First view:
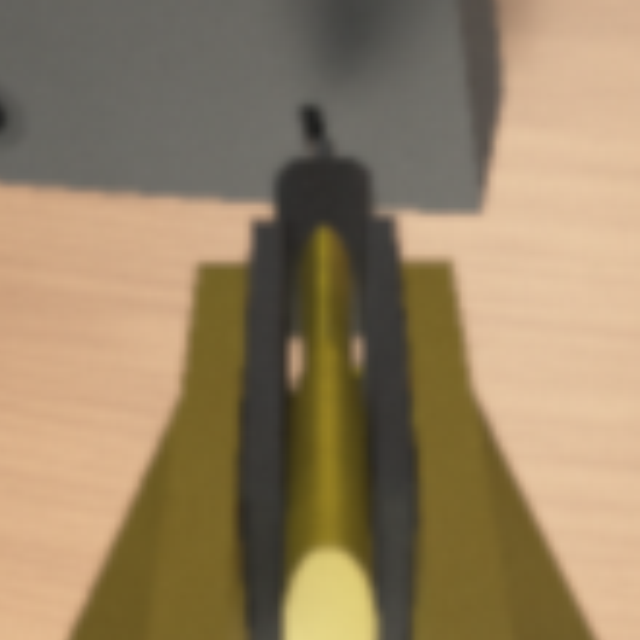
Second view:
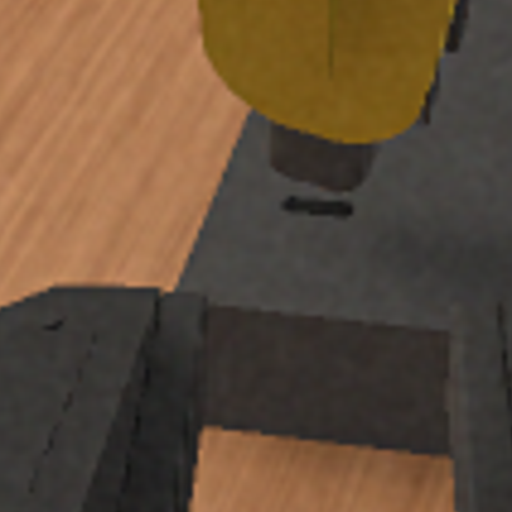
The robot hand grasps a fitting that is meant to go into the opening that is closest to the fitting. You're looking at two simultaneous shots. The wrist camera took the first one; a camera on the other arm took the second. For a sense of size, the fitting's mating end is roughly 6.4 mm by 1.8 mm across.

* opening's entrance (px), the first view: (314, 131)
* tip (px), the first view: (323, 168)
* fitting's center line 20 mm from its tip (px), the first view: (325, 327)
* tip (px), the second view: (318, 179)
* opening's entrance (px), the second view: (317, 207)
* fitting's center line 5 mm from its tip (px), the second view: (322, 146)
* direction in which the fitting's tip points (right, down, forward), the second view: [-0.08, 0.57, 0.82]
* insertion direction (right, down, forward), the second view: [0.06, 0.77, 0.63]
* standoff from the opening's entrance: 5 mm
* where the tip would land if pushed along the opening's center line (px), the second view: (323, 222)
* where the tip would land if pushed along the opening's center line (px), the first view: (335, 124)
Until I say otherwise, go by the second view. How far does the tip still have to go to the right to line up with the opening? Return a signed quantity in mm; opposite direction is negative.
0
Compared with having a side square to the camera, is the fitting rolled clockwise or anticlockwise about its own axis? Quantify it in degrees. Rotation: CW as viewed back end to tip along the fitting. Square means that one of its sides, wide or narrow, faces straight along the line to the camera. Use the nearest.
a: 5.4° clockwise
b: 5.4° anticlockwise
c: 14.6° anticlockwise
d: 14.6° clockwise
d
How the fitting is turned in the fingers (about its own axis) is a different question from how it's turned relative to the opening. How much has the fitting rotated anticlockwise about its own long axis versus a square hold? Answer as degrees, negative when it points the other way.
0.0
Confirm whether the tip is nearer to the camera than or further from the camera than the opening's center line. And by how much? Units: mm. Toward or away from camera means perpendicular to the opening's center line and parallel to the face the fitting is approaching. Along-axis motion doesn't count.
2 mm nearer
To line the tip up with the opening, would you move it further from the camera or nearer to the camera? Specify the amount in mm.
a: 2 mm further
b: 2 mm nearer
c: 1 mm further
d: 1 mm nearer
a
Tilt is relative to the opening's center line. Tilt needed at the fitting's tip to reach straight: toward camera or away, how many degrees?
Toward, 16.5°
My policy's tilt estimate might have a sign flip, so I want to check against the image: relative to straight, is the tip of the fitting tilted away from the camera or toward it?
The tip is tilted away from the camera.
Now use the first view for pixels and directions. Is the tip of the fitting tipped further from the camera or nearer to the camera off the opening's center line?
further
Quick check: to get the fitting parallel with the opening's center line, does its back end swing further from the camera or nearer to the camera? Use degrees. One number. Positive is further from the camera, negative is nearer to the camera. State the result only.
+14.9
